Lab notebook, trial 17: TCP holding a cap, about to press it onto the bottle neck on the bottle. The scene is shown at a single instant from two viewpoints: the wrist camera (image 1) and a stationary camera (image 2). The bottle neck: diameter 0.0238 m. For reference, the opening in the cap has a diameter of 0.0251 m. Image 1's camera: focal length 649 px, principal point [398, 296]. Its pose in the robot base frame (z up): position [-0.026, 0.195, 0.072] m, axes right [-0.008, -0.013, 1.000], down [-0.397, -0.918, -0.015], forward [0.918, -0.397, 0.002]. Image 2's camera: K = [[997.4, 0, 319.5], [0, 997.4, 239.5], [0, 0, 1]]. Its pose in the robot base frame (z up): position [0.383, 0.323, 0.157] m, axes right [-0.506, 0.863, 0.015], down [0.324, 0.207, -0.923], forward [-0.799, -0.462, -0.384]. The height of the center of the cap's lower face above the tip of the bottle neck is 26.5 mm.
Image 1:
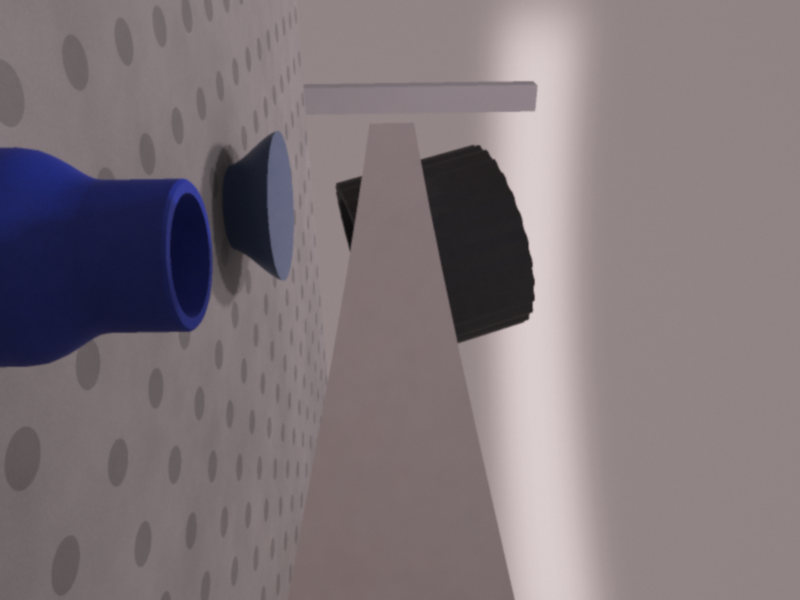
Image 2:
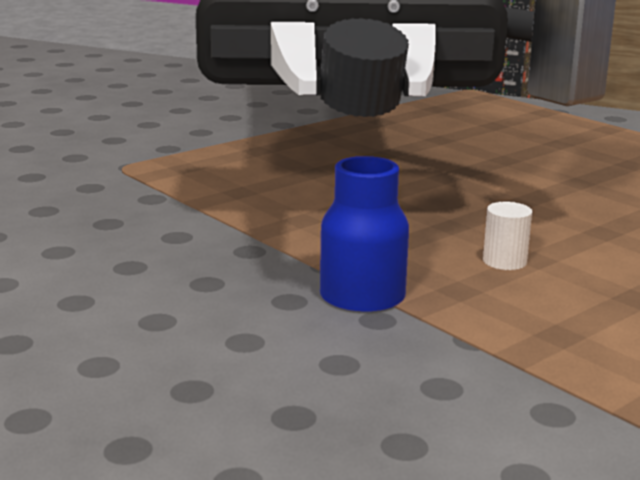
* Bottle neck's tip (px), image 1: [191, 255]
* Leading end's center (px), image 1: [362, 274]
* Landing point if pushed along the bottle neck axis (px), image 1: [196, 277]
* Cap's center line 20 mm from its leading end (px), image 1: [480, 239]
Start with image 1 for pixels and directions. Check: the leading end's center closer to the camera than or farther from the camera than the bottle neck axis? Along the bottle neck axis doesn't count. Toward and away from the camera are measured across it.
Farther
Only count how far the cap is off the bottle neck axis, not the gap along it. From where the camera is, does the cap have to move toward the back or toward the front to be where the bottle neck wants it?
front
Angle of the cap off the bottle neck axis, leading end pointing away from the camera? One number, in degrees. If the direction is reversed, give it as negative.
-8
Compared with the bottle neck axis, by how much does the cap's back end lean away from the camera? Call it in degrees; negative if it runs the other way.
8
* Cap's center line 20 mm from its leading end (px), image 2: [365, 45]
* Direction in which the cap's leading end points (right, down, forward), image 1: [-0.95, 0.29, -0.12]
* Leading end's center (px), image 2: [359, 94]
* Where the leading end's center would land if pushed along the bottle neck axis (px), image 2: [357, 164]
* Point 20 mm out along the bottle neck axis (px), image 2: [369, 113]
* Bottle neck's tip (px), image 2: [367, 165]
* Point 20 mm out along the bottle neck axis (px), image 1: [320, 253]
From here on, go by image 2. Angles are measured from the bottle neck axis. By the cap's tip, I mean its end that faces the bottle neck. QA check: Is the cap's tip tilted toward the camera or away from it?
The tip is tilted 17° away from the camera.
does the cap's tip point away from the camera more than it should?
yes
